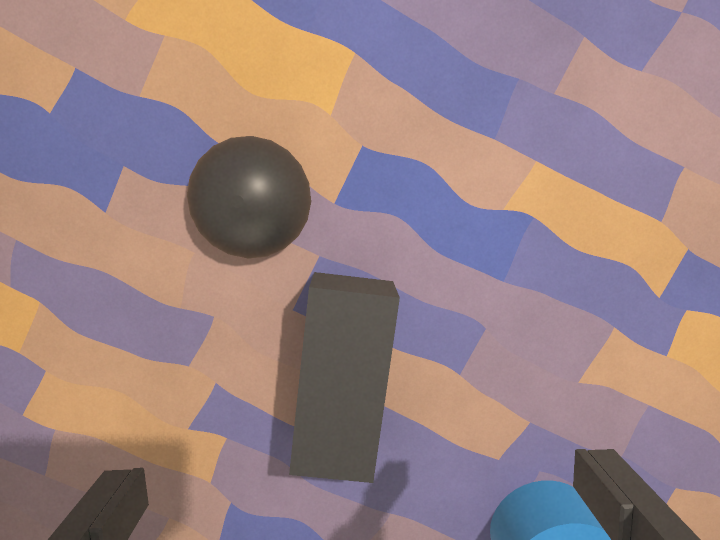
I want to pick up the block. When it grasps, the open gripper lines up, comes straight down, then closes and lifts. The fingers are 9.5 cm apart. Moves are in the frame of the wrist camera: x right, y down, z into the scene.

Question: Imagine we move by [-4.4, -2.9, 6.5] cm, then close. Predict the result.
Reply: A finger hits the block on the way in.
